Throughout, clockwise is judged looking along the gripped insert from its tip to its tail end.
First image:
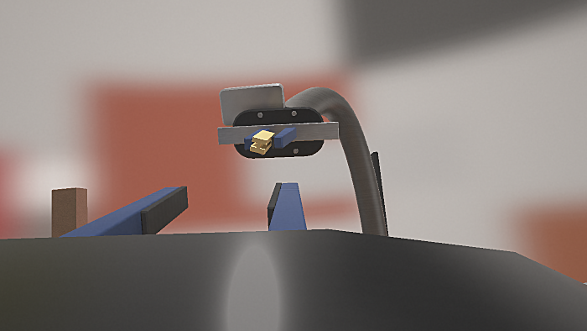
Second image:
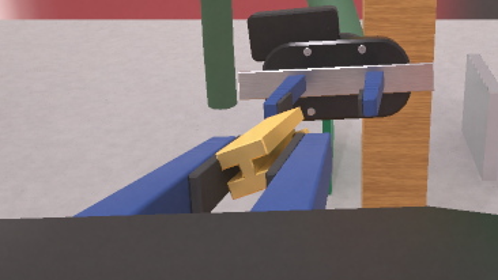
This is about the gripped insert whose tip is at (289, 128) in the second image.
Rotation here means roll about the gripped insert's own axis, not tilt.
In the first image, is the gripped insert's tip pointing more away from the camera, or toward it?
Toward

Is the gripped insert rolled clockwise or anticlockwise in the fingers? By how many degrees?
17° clockwise

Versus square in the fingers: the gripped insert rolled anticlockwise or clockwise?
Clockwise
